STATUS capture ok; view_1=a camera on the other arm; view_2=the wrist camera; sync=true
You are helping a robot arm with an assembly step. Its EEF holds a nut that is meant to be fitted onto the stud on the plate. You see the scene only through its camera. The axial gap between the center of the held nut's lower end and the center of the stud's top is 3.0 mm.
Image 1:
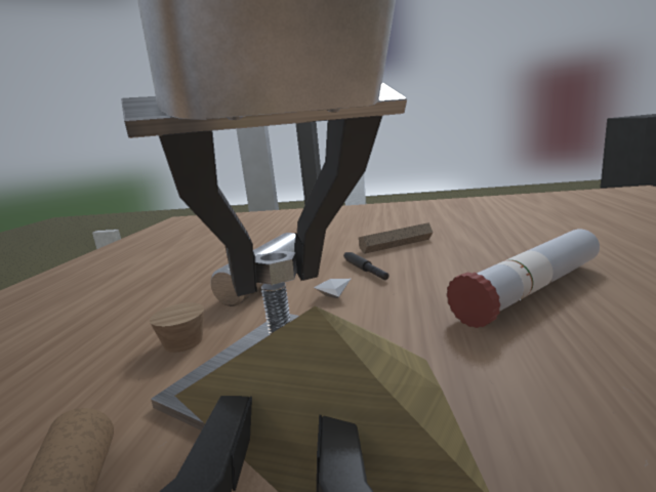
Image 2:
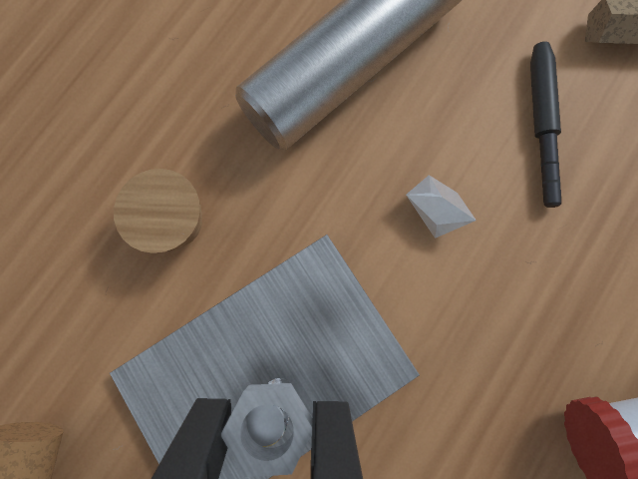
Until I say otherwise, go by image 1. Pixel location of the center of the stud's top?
[273, 284]
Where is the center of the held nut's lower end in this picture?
[275, 277]
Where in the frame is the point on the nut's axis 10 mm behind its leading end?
[273, 257]
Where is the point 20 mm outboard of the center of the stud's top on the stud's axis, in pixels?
[267, 244]
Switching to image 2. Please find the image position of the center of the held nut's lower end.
[271, 422]
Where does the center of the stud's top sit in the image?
[264, 424]
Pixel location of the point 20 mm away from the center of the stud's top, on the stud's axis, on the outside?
[252, 447]
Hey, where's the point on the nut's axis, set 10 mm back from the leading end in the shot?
[267, 432]
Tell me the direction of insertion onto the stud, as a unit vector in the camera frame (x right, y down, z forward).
[0.01, 0.16, 0.99]
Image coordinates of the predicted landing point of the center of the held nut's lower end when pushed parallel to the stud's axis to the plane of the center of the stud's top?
[272, 419]
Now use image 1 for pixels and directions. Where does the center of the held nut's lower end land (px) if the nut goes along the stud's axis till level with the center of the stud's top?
[276, 283]
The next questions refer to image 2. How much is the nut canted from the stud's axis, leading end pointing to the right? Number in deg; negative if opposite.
-1
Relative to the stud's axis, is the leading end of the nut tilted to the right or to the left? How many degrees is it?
1° left
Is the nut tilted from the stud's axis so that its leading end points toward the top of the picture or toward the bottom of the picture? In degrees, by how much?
1° down
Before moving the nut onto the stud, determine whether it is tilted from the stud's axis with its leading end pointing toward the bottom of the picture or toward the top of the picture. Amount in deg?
1° down
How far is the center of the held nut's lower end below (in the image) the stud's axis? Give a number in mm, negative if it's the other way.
-1
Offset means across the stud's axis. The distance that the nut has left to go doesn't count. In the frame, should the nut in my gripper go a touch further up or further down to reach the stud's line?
down
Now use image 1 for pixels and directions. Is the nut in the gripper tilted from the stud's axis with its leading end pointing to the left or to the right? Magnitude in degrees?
1° left
